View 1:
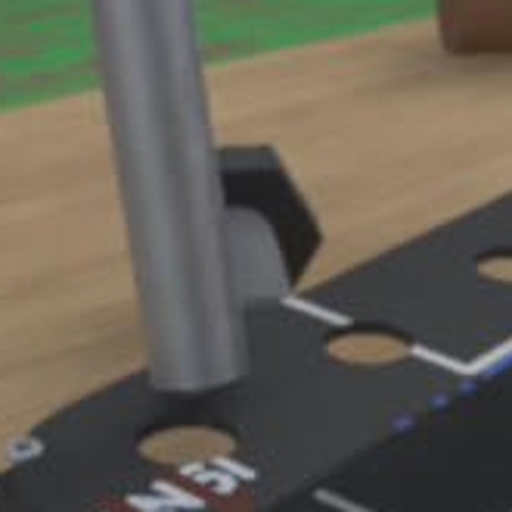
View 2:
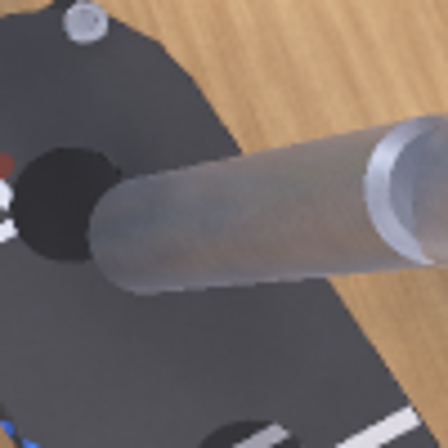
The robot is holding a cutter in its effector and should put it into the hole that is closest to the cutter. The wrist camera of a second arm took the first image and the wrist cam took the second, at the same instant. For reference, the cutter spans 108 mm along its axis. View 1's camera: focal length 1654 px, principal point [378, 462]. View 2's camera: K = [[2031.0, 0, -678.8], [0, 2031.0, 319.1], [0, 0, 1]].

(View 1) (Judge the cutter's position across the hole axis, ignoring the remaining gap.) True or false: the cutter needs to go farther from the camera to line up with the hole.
False
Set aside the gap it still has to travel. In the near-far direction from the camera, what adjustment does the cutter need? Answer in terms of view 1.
Move it nearer the camera.
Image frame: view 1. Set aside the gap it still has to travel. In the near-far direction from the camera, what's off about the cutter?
It's too far from the camera.
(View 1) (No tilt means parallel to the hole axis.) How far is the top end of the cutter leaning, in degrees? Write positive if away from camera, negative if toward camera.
+16°
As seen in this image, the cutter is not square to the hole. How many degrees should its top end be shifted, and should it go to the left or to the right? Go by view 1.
7 degrees, to the right
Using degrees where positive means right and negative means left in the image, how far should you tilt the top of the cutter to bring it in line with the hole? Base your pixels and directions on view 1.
7°
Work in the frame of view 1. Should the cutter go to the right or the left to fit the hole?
It should go to the left.
